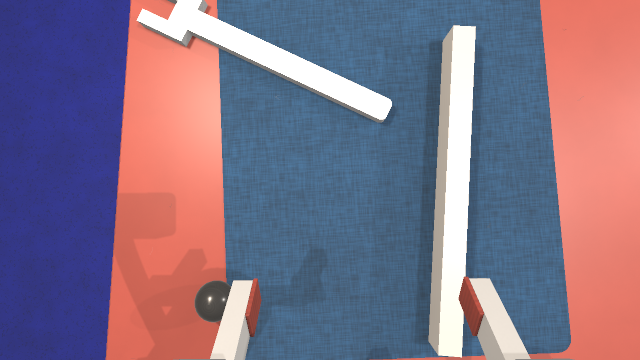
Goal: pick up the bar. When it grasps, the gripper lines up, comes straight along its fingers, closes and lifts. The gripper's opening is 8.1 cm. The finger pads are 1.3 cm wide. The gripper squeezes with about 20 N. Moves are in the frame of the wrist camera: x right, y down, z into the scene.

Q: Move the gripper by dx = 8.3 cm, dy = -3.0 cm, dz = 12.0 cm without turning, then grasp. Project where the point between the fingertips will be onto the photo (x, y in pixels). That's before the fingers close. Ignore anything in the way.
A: [453, 197]

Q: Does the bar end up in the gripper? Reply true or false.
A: true

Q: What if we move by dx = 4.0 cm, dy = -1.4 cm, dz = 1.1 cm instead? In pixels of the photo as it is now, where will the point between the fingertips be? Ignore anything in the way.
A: [448, 248]

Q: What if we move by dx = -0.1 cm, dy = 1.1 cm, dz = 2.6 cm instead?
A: [351, 294]
